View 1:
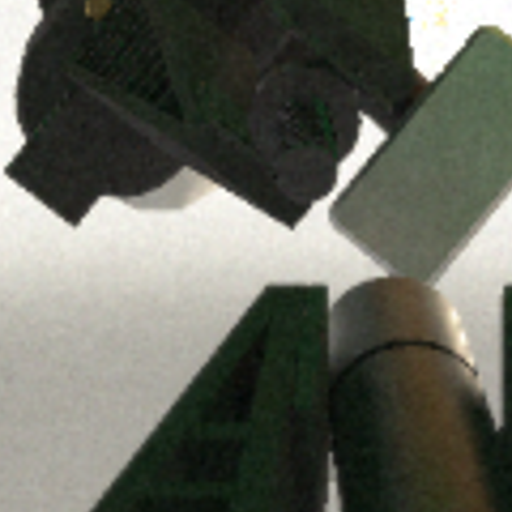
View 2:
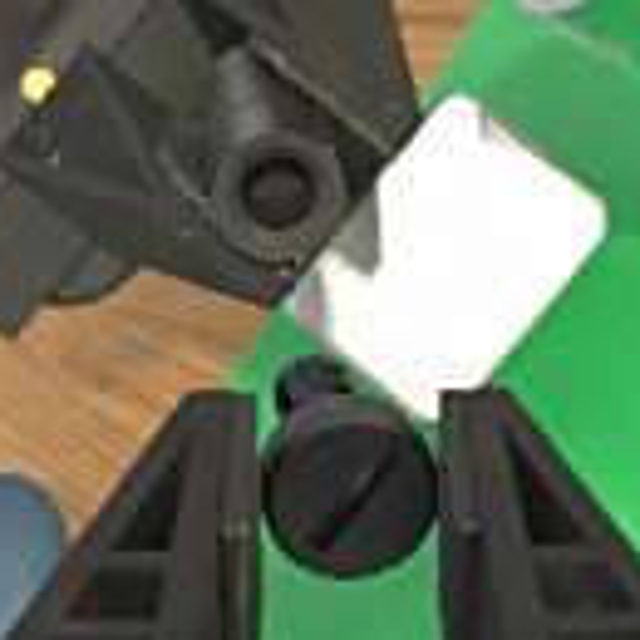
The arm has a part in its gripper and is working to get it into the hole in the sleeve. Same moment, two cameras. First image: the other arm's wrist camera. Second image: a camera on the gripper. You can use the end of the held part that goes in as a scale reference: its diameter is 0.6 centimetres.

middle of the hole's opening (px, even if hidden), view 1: (390, 344)
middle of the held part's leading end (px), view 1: (307, 174)
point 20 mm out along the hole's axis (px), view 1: (370, 262)
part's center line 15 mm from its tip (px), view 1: (305, 129)
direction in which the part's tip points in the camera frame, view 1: [0.07, 0.30, -0.95]
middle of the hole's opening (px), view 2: (279, 196)
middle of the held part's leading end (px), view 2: (312, 392)
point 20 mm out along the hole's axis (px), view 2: (295, 258)
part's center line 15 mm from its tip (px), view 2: (339, 462)
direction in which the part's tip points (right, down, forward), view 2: [-0.12, -0.24, 0.96]
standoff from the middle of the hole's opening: 31.7 mm
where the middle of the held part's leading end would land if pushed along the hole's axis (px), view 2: (285, 274)
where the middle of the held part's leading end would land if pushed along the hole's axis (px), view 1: (326, 289)

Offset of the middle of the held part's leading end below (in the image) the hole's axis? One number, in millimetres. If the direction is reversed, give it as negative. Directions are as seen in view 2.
+6.8
